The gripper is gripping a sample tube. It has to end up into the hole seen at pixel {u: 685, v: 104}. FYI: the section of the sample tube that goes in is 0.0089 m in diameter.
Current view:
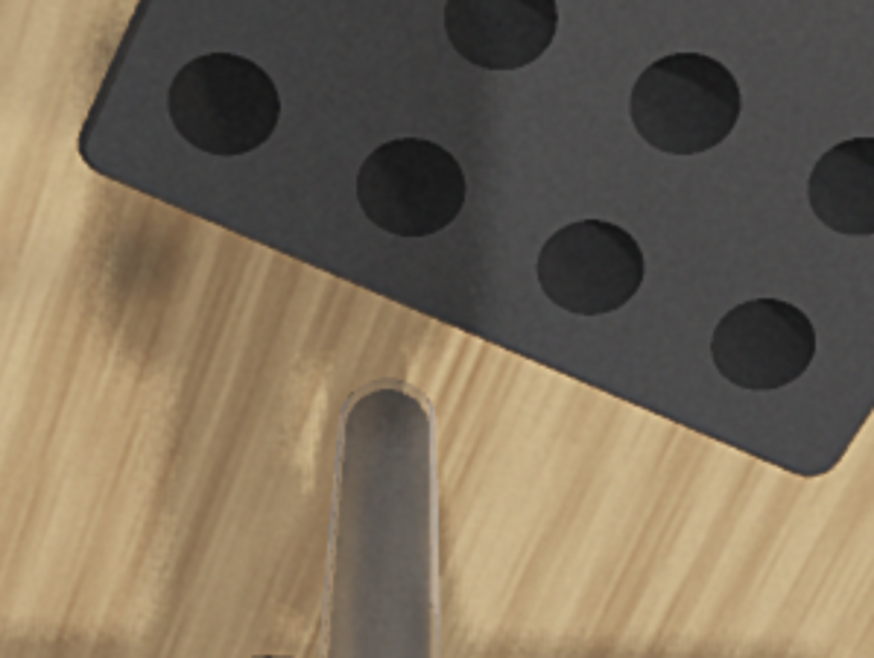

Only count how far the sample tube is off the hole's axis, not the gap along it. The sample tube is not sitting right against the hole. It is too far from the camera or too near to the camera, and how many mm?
Too far from the camera, by 25 mm.
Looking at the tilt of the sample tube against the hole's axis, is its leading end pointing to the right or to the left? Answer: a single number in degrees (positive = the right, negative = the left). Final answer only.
-3
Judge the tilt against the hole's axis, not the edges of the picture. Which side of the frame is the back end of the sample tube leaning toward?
Right
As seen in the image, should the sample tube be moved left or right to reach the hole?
Right
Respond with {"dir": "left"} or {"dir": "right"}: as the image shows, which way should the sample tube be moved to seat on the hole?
{"dir": "right"}
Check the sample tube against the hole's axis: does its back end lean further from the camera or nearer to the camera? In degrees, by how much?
nearer, 2 degrees
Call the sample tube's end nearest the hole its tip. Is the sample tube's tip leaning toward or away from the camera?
It's leaning away from the camera.
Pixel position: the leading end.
(387, 417)
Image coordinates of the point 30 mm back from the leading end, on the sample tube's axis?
(380, 623)
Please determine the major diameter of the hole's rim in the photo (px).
112 px
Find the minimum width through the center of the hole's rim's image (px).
102 px
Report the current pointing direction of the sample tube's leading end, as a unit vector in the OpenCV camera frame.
[-0.07, -0.32, 0.95]
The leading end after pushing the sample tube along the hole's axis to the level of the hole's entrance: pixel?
(396, 350)
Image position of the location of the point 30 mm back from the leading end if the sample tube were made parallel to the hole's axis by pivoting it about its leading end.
(360, 637)
